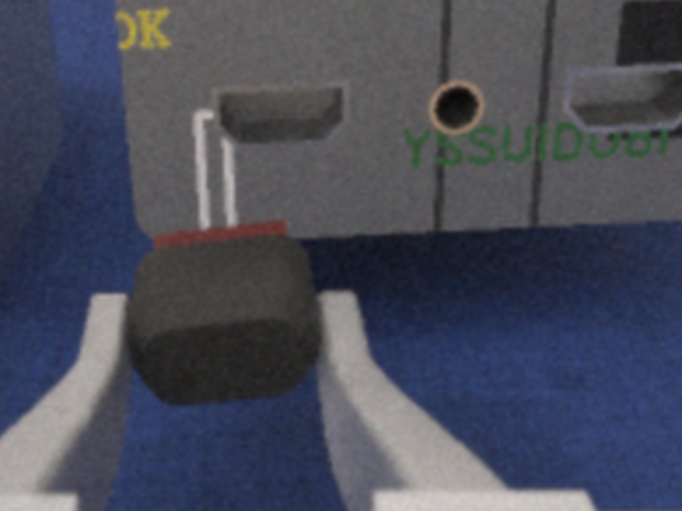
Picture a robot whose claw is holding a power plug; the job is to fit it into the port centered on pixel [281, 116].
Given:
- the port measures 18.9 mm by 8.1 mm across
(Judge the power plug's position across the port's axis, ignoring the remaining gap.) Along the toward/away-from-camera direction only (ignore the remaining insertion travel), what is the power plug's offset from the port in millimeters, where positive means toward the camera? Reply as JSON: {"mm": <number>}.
{"mm": -11.0}
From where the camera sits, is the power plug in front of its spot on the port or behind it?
behind
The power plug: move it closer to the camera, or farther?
Closer
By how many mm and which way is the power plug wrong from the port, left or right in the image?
9.9 mm left
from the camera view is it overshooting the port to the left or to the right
to the left
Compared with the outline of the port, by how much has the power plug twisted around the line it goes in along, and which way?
Anticlockwise, 4°.
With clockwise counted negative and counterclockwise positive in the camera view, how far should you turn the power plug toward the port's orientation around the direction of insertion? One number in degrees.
-4°
